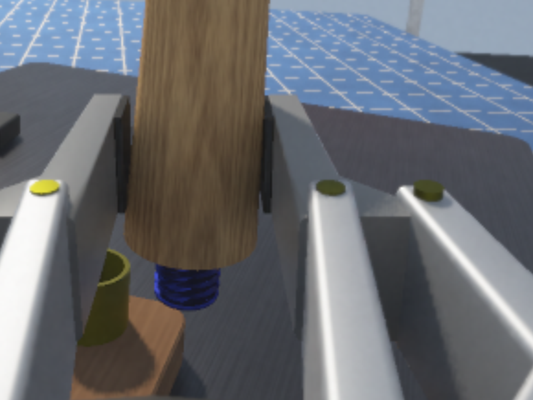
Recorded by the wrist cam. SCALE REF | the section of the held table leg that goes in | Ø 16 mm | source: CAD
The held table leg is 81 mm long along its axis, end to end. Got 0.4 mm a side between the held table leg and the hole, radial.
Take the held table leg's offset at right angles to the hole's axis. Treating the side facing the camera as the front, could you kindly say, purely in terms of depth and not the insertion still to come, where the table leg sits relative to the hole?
In front of it
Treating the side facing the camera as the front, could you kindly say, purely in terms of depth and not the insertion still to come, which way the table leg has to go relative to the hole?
Toward the back
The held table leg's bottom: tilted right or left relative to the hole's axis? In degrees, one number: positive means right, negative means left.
0
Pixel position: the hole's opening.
[92, 265]
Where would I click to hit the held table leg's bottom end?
[186, 293]
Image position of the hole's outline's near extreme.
[88, 283]
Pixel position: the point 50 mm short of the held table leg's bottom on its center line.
[200, 95]
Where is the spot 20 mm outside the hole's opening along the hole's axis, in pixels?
[94, 194]
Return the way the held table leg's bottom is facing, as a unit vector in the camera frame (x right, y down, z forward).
[-0.07, 0.96, 0.25]
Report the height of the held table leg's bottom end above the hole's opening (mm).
0.9 mm
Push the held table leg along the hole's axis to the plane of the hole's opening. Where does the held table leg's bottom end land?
[185, 296]
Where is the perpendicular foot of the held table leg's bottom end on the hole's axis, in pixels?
[92, 262]
